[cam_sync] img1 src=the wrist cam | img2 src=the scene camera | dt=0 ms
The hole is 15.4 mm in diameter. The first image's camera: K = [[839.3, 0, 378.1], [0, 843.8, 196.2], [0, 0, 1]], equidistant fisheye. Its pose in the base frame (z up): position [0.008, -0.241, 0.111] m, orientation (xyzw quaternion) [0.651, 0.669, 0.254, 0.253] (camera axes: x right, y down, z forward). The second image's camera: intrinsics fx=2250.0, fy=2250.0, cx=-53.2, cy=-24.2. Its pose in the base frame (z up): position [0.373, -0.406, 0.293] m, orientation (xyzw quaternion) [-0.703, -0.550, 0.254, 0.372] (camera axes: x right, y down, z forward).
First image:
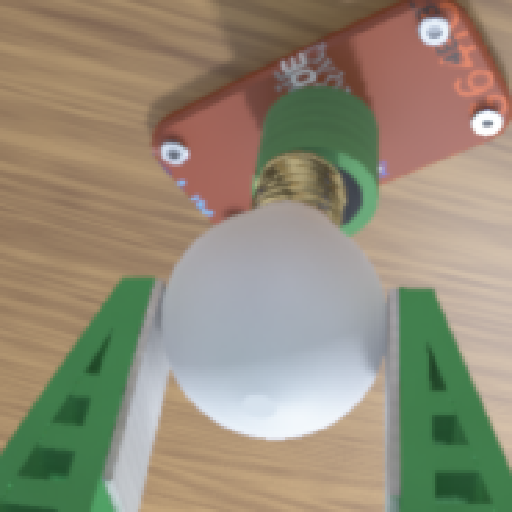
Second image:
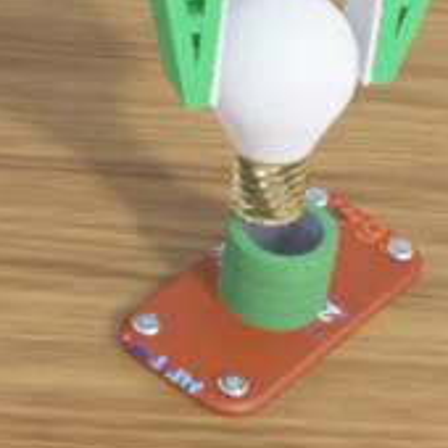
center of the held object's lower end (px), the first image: [301, 188]
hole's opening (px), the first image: [314, 197]
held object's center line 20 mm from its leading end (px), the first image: [285, 268]
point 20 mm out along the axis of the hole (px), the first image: [306, 292]
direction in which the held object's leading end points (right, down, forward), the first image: [0.03, -0.55, 0.84]
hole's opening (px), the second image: [283, 227]
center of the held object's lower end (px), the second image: [267, 206]
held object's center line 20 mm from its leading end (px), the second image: [273, 114]
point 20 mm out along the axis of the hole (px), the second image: [299, 145]
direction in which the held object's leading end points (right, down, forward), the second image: [0.02, 0.88, 0.48]
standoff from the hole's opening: 2 mm
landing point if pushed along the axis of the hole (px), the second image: [266, 215]
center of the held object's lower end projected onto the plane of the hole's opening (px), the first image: [302, 179]
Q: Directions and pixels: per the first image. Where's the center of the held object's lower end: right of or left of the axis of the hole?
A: left
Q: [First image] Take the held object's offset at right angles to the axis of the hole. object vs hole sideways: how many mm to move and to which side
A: 2 mm, right
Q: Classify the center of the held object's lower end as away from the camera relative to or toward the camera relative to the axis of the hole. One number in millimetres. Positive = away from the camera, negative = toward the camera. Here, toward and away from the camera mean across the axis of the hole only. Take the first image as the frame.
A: -4
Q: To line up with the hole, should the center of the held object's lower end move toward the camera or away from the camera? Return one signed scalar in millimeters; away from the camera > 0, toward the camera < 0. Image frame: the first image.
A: 4
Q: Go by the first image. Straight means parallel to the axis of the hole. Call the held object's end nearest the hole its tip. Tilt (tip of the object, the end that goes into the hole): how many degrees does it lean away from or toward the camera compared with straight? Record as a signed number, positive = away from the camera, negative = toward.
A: 8°
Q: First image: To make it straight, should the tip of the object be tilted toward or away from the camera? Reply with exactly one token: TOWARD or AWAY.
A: TOWARD
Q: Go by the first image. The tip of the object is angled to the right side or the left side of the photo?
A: It is angled to the right side.
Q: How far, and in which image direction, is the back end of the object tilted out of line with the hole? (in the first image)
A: 3° to the left
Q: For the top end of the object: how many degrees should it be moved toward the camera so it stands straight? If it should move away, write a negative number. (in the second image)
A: +7°
